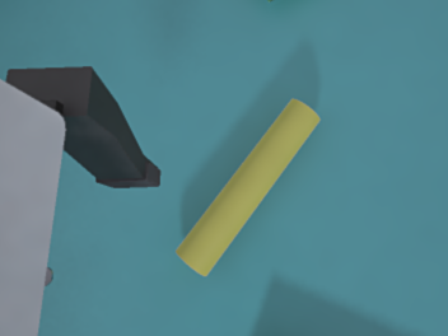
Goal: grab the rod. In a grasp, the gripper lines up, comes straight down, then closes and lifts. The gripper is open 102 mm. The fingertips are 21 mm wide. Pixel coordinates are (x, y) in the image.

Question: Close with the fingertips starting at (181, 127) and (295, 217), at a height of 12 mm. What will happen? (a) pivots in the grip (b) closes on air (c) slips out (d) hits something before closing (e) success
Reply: e
